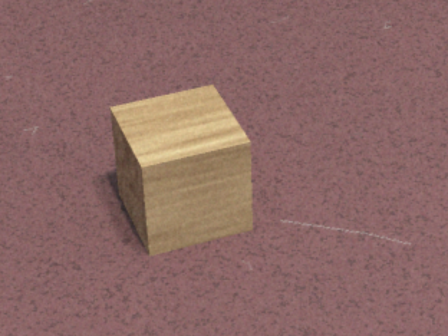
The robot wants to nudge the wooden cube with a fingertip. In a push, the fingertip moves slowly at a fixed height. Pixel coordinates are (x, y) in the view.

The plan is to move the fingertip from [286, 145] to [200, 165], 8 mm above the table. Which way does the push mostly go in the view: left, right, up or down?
left

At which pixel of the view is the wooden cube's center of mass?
[181, 168]

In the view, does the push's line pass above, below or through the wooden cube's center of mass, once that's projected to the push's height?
Above it

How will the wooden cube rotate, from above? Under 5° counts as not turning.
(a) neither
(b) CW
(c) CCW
c
